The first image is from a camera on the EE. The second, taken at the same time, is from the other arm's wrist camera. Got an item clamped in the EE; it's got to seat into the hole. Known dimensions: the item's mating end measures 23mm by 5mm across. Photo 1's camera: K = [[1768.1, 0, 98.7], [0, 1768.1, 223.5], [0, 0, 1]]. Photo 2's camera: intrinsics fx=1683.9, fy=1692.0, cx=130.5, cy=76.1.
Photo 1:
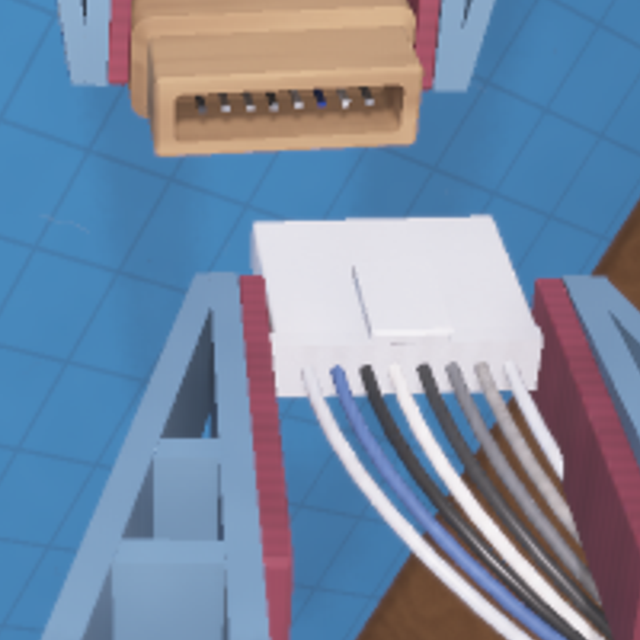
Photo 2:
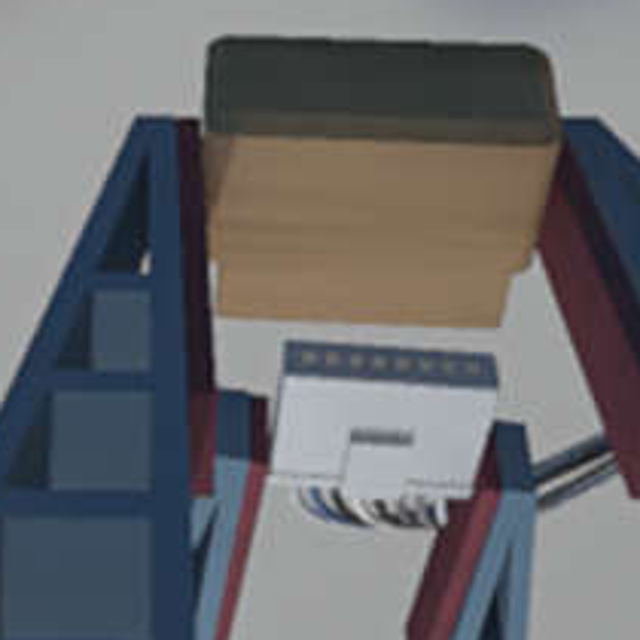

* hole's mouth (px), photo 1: (288, 113)
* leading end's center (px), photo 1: (370, 239)
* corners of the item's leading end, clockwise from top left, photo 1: (252, 220), (492, 214), (486, 257), (250, 264)
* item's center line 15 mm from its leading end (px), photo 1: (398, 332)
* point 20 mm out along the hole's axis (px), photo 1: (324, 224)
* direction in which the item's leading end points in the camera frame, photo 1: [-0.04, -0.55, 0.84]
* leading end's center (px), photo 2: (391, 363)
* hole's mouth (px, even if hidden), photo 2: (355, 287)
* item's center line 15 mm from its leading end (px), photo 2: (374, 444)
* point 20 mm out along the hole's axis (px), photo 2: (342, 404)
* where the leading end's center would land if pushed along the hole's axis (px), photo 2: (407, 259)
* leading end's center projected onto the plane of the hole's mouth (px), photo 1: (336, 143)
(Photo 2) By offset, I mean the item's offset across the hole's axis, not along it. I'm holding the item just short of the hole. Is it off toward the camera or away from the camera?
It's off away from the camera.
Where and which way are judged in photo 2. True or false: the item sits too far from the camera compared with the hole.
True
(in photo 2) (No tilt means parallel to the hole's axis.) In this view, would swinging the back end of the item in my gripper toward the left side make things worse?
Yes
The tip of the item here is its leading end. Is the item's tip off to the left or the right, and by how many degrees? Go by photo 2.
The right, 2.3°
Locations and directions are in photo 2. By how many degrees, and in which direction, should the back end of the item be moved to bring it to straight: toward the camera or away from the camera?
1.9°, away from the camera
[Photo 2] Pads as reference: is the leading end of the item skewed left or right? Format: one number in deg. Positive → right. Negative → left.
-4.0
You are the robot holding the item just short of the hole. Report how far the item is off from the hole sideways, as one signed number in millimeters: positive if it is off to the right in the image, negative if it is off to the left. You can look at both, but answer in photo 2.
+4.6 mm
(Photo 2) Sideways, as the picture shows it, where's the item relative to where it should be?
Too far right
